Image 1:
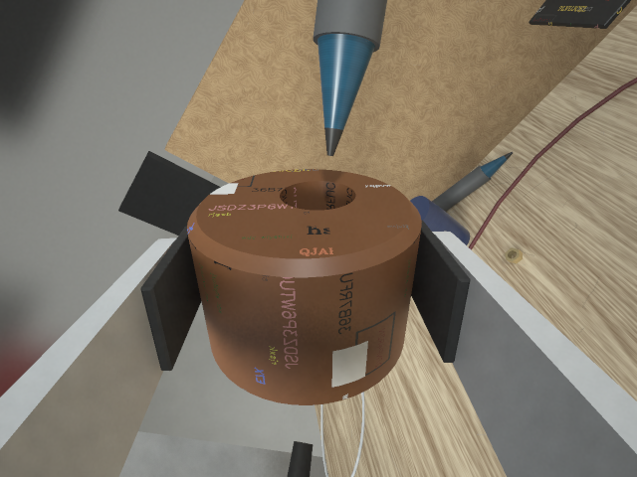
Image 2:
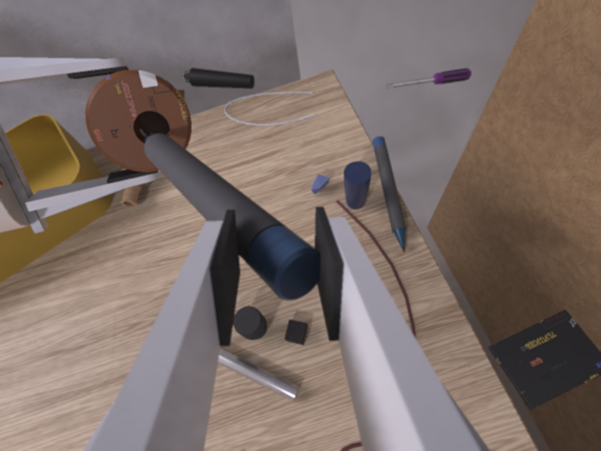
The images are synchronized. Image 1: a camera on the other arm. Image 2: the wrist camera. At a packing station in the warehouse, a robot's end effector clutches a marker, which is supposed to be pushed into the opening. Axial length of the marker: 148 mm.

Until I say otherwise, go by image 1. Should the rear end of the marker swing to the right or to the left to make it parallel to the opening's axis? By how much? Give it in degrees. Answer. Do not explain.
8° left
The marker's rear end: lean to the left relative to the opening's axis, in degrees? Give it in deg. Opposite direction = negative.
-8
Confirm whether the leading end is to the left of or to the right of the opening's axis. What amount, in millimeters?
3 mm right
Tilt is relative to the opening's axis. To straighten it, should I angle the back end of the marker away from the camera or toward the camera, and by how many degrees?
Toward the camera, 17 degrees
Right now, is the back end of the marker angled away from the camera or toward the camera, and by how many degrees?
Away from the camera, 17 degrees
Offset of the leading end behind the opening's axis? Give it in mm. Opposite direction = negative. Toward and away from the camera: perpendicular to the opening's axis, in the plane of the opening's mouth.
-2
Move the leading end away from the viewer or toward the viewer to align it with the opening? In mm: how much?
2 mm away
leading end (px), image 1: [330, 155]
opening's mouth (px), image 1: [317, 194]
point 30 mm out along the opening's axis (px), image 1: [316, 66]
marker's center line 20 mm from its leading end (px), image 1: [343, 66]
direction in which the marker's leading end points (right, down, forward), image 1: [-0.13, 0.97, 0.22]
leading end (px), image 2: [147, 137]
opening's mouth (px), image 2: [151, 128]
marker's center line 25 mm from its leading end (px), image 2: [160, 148]
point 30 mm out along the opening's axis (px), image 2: [147, 135]
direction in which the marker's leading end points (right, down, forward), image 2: [-0.56, -0.42, 0.72]
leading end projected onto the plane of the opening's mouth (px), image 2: [148, 134]
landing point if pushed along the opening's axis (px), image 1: [329, 197]
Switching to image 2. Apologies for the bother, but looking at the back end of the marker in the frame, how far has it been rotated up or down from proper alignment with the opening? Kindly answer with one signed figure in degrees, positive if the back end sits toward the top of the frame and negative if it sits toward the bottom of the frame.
-6°
